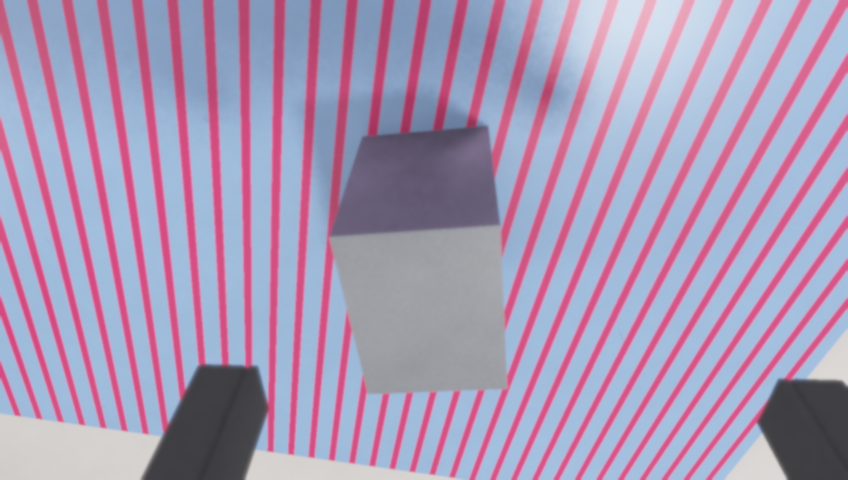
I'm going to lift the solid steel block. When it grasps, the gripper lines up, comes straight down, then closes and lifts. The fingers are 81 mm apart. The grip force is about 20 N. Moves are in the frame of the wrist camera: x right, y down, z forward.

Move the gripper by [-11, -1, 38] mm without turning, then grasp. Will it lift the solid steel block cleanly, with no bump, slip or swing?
No.
